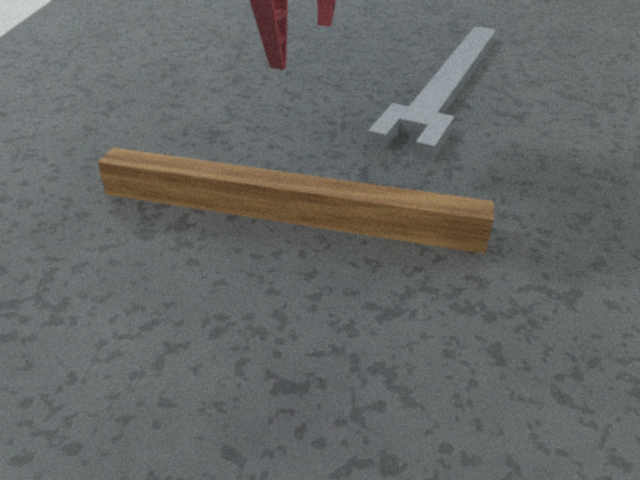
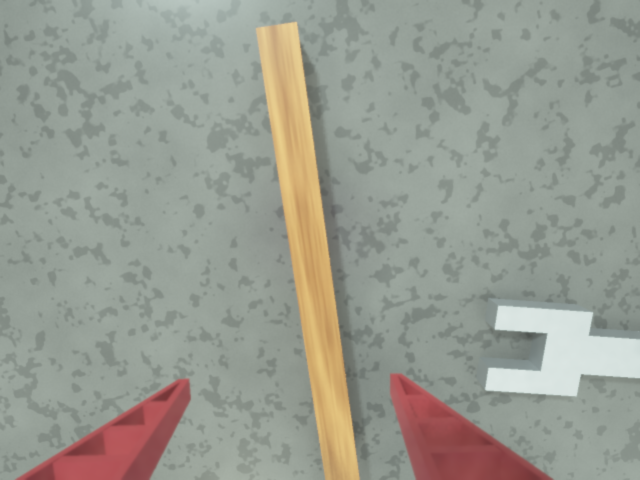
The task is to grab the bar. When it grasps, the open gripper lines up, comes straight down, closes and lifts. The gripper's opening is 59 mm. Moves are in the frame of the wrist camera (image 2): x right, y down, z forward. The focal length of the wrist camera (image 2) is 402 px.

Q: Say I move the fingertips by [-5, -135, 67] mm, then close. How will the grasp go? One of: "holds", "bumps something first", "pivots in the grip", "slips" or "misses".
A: holds

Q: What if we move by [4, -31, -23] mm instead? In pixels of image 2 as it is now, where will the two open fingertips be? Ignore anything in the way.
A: [176, 296] and [425, 289]

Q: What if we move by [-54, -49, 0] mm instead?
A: [8, 224] and [207, 219]
